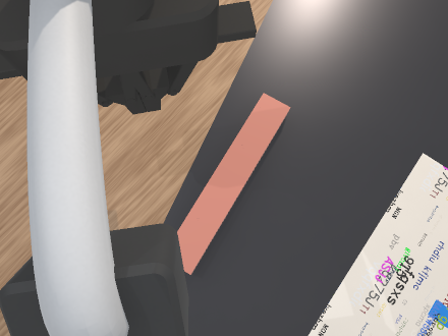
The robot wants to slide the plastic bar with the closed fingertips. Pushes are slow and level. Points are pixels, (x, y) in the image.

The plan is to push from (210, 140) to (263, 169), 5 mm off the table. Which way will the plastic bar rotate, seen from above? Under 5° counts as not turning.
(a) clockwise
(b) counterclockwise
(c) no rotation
a
